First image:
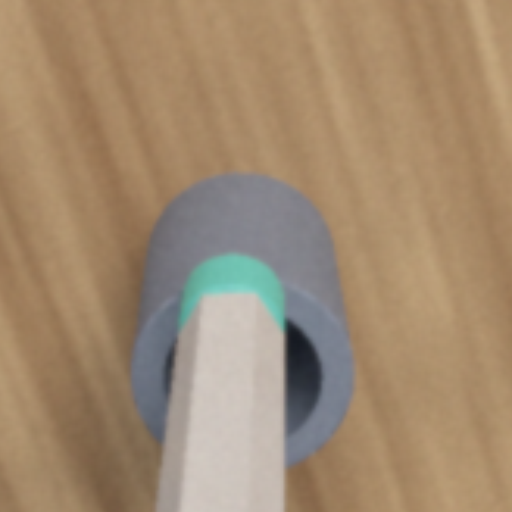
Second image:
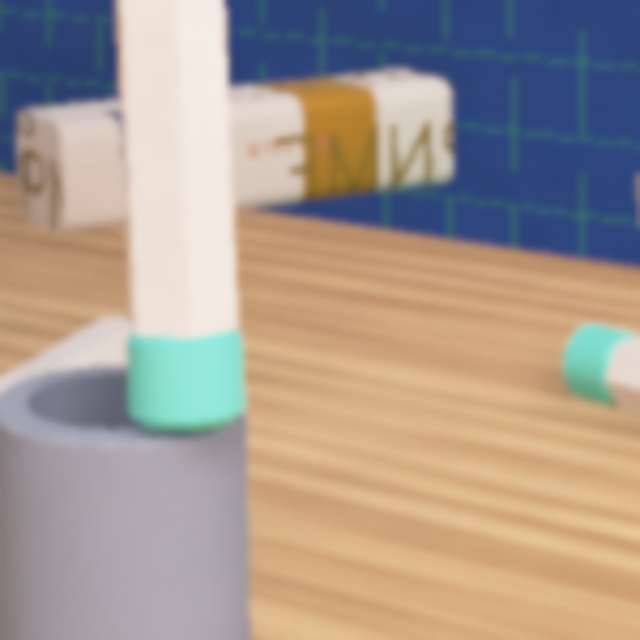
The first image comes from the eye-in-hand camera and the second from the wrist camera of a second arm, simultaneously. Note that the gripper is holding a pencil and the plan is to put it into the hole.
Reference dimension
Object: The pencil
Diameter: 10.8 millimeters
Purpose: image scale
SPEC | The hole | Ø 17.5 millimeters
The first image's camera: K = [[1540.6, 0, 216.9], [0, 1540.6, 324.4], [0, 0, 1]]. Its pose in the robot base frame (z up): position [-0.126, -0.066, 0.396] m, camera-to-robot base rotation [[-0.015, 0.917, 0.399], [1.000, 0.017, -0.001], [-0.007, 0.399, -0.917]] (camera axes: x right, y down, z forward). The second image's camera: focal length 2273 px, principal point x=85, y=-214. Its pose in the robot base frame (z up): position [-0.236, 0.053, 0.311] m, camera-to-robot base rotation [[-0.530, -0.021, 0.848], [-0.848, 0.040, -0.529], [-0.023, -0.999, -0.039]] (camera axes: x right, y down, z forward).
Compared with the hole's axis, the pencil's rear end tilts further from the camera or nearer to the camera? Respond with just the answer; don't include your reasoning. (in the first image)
Further
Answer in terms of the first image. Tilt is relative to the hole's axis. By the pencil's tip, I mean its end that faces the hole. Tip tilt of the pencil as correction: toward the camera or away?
As correction, the tip should be tilted 5° away from the camera.
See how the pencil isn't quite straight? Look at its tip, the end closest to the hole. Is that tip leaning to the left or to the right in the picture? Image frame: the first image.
Right
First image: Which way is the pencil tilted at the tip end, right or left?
Right
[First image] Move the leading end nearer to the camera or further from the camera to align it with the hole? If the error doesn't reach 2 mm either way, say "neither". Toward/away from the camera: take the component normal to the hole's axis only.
Further
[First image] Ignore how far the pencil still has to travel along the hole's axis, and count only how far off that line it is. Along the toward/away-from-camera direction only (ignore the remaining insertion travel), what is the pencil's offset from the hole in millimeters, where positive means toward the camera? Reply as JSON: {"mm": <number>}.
{"mm": 10}
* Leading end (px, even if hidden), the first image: x=233, y=296
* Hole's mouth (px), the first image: x=242, y=379
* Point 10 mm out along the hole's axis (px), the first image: x=243, y=421
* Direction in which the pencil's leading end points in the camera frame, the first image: [0.04, -0.47, 0.88]
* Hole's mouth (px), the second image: x=117, y=400
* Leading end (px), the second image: x=187, y=419
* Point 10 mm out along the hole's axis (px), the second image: x=115, y=297
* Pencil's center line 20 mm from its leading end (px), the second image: x=177, y=202
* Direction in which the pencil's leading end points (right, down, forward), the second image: [0.04, 1.00, -0.05]
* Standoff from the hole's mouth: 1 mm
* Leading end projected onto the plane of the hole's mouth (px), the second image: x=187, y=425
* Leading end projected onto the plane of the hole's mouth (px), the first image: x=233, y=294
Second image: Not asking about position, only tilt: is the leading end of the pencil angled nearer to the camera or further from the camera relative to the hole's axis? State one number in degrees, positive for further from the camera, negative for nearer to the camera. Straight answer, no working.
-5
